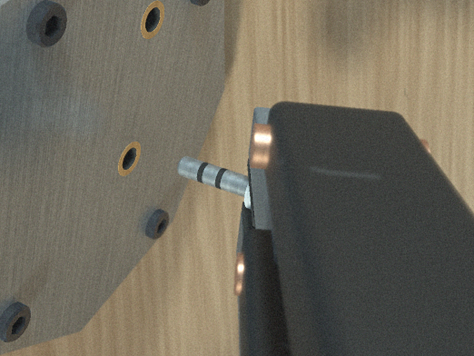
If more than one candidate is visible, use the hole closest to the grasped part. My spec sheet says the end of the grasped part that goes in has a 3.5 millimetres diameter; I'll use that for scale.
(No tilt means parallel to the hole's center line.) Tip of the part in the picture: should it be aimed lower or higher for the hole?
higher
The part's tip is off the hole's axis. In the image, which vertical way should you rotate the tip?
Up
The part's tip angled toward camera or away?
away
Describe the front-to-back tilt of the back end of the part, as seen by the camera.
Leaning toward the camera
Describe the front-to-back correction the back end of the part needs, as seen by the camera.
Leaning away from the camera
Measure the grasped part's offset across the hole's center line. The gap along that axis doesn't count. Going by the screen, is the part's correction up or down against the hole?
The correction is down on the screen.
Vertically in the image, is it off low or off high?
High
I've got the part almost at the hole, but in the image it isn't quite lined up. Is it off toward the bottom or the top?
top
